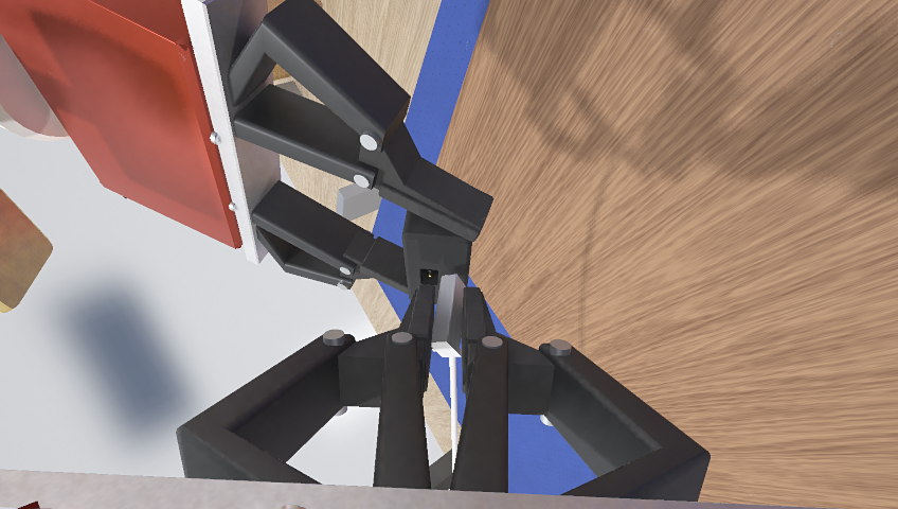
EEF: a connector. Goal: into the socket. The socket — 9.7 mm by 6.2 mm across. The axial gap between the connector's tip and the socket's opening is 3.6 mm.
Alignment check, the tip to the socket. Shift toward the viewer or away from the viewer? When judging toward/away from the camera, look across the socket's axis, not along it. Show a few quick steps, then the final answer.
Tip at (454, 281), socket at (429, 277)
Gap along the axis ≈ 3.6 mm
Pushed straight in, it lands at (455, 272)
Its miss has a component of 7.7 px toward the viewer
Scale that way ≈ 1.64 px/mm
Offset = 7.7 / 1.64 = 4.7 mm
Final answer: Away

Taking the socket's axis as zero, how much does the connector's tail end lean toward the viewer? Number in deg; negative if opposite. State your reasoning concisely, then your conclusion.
Tip at (454, 281)
20 mm back along its center line: (446, 339)
If it were straight, that would be at (449, 340)
The difference has a component of 0.3 px away from the viewer
At about 1.42 px/mm, that's 0.3 / 1.42 = 0.2 mm
Its tail end leans asin(0.2 / 20) = 1° that way, so its tip points toward the viewer
Final answer: -1

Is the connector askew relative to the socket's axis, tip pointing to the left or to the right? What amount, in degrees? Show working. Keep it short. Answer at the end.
Tip at (454, 281)
20 mm back along its center line: (446, 339)
If it were straight, that would be at (449, 340)
The difference has a component of 3.5 px to the left
At about 3.43 px/mm, that's 3.5 / 3.43 = 1.0 mm
Its tail end leans asin(1.0 / 20) = 3° that way, so its tip points to the right
Final answer: 3° right

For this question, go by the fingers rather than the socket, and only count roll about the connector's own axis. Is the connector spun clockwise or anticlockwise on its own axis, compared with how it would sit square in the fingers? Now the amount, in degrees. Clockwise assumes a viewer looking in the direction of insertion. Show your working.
Across its tip, its midline runs from (446, 282) to (462, 280)
Square in the fingers, that would run from (446, 280) to (463, 283)
So it's rolled about 25° anticlockwise
Final answer: 25° anticlockwise

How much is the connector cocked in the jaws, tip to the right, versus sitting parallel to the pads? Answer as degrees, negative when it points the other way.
+5

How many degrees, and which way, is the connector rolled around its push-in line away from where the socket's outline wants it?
25° counterclockwise.

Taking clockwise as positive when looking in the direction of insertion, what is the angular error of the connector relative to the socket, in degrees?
-25°
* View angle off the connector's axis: 59°
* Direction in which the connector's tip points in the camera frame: [0.13, -0.81, 0.58]
